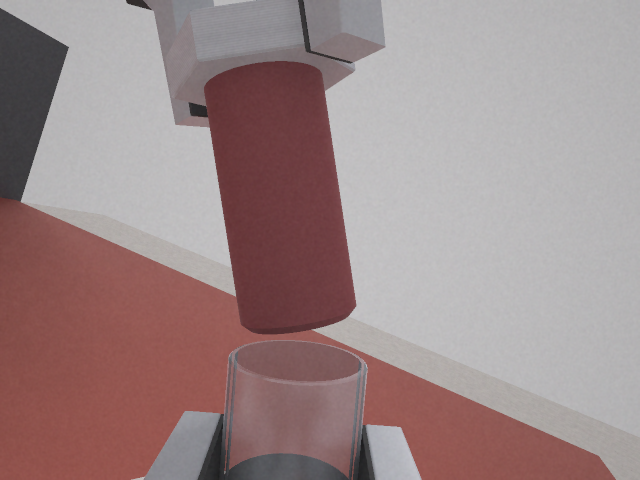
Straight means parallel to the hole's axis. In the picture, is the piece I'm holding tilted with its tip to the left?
No

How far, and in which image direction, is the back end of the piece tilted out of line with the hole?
13° to the left

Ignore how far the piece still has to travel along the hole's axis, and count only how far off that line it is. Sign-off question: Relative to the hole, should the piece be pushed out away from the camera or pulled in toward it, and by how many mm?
In toward the camera, 9 mm

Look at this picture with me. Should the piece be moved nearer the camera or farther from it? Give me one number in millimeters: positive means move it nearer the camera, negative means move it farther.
+9 mm
